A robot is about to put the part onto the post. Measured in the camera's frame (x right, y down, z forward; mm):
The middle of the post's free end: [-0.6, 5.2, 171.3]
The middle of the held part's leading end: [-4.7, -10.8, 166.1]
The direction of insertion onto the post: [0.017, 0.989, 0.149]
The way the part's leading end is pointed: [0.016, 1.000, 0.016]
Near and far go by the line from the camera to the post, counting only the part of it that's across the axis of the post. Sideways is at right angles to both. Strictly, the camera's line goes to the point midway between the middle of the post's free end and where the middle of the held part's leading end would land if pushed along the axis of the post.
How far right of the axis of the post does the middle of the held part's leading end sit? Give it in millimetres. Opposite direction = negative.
-4

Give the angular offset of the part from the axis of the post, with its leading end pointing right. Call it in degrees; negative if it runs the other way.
0

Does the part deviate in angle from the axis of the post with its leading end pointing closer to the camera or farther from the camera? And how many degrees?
Closer, 8°

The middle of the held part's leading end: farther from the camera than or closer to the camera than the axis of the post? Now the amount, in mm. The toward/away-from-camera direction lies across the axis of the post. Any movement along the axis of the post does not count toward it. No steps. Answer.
Closer, 3 mm
